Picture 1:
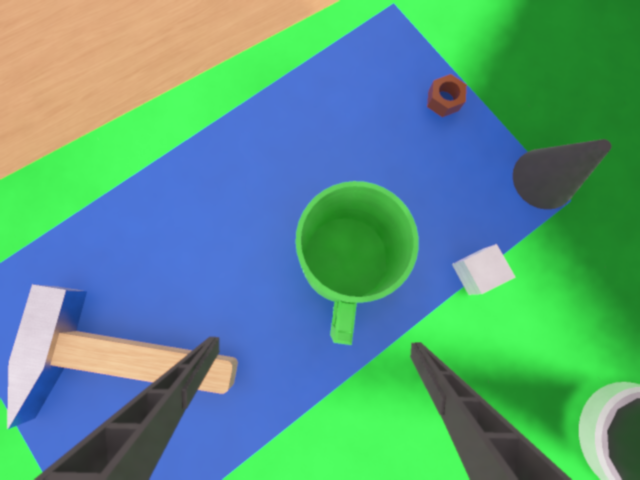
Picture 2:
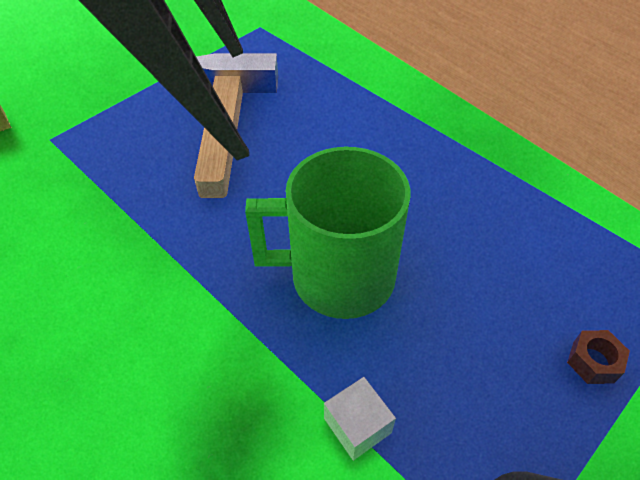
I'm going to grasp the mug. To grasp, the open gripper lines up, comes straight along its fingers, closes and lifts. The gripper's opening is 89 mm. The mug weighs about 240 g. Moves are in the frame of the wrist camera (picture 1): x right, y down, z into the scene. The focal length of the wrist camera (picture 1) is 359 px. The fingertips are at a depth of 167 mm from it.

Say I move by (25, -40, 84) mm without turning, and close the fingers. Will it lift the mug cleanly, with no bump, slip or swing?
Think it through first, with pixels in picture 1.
Open fingertips: (289, 252) and (416, 256)
Their height above the table: 80 mm
Way in: clear.
The fingers overlap it by 19 mm from their tips.
Width at the pads: 79 mm
Once gripped, the pads press on it about 10° from head-on.
Weight: about 240 g
Center of mass: (348, 259)
The pads can hold that.
Answer: Yes.
